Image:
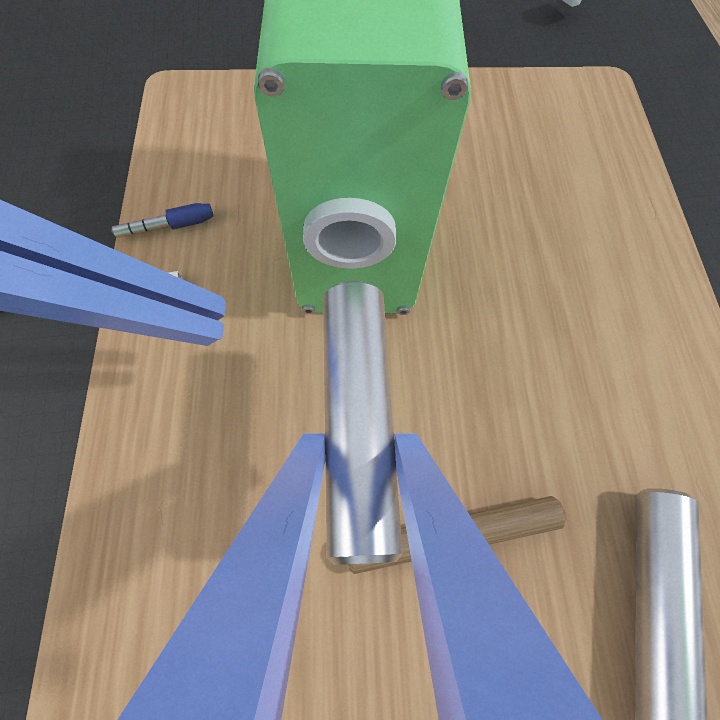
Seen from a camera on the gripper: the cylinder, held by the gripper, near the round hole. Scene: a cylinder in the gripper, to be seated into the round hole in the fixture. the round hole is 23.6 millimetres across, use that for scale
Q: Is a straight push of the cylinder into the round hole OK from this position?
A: No. Tilt the cylinder's tail end 2° left, pivoting on its tip. Shift the cylinder 0.0015 m left and 0.0035 m toward the camera. Then slide it straight in.

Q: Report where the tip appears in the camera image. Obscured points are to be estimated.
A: (353, 294)

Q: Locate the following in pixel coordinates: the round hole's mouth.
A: (349, 242)

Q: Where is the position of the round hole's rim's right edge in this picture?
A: (381, 243)

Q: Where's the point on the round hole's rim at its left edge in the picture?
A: (318, 242)

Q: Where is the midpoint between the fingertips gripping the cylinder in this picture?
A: (359, 444)

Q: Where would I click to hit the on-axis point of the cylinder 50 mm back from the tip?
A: (359, 427)

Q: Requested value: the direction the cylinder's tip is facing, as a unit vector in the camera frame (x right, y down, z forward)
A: [-0.04, -0.92, 0.39]

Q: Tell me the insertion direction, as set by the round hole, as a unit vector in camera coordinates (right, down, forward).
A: [0.00, -0.92, 0.38]

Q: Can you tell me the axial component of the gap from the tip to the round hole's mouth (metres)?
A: 0.0201 m

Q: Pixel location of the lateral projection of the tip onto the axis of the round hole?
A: (349, 289)

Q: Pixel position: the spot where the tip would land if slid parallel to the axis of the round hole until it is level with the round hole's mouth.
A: (353, 248)
